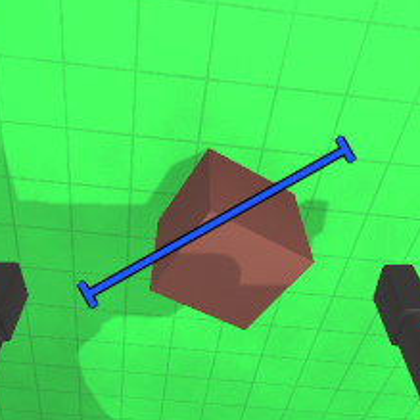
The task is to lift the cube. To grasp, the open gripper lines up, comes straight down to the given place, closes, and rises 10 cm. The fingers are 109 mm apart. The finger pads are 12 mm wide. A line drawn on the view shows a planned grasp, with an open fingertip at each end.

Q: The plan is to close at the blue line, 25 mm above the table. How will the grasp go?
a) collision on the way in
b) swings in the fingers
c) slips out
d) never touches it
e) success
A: e
